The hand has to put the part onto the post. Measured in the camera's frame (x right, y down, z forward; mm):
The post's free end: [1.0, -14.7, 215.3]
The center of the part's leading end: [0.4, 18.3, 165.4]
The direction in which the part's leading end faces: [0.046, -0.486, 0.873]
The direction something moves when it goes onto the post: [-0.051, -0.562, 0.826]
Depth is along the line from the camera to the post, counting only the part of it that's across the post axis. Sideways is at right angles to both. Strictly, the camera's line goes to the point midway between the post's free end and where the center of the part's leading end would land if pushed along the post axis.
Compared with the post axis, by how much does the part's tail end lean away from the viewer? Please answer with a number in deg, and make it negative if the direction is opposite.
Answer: -5.6
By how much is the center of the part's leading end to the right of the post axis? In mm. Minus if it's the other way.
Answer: -3.6
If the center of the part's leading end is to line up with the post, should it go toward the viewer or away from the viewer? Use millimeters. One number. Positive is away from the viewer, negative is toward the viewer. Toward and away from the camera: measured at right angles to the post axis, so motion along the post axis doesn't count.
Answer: 1.1
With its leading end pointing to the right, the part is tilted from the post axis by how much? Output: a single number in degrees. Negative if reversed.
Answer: 5.1
